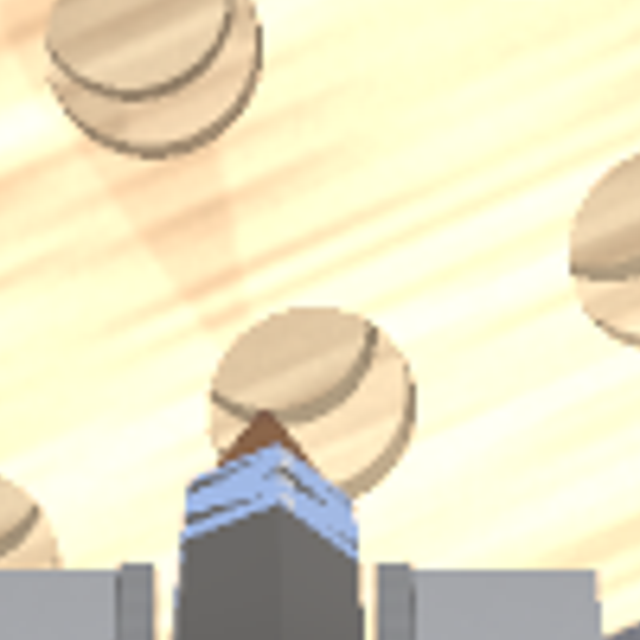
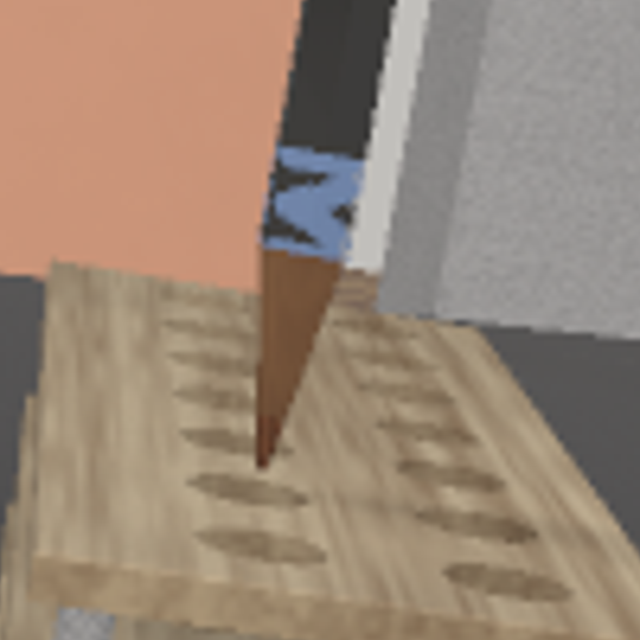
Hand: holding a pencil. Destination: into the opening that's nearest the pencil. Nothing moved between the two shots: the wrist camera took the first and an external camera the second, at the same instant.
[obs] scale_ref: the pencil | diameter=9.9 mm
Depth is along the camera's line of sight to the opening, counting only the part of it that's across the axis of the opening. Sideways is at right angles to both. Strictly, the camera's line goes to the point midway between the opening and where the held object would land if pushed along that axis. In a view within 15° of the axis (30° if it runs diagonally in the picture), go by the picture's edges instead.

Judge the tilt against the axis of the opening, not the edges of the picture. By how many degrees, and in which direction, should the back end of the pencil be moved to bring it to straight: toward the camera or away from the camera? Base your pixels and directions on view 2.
6°, toward the camera

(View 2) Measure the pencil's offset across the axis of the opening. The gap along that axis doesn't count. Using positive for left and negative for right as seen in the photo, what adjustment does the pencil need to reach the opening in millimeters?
+0.9 mm

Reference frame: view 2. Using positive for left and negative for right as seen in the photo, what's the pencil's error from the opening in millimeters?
-0.9 mm

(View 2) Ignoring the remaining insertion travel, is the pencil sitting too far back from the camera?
Yes.

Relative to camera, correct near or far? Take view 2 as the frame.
Near

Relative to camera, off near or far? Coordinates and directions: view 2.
Far
